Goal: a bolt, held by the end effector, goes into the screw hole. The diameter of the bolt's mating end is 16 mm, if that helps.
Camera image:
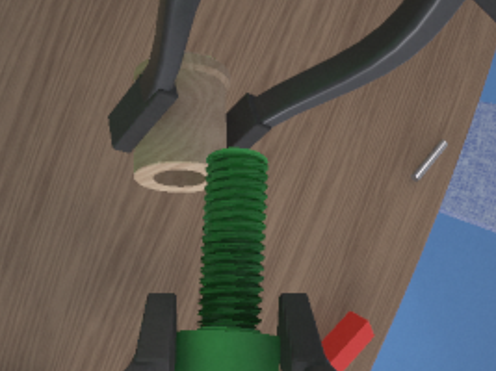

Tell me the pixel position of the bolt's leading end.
(237, 158)

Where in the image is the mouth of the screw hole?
(179, 178)

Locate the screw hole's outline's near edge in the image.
(178, 169)

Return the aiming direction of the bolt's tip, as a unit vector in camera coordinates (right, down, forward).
[0.06, -0.99, 0.15]

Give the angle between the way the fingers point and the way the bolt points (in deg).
54

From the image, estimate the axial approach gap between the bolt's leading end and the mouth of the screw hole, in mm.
8.2

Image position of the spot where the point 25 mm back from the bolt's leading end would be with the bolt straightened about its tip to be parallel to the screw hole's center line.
(238, 255)

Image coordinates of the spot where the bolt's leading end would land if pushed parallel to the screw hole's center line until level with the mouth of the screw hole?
(237, 129)

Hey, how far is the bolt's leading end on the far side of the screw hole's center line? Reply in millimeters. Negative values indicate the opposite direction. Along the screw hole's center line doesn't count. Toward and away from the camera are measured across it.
-39.7

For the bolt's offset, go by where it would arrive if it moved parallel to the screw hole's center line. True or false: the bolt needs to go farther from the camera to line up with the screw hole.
True

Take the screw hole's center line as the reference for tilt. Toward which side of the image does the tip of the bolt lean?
Right

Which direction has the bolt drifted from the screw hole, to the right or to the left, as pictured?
It has drifted to the right.

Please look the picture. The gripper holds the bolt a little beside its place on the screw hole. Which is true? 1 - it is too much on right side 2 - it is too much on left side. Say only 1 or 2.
1
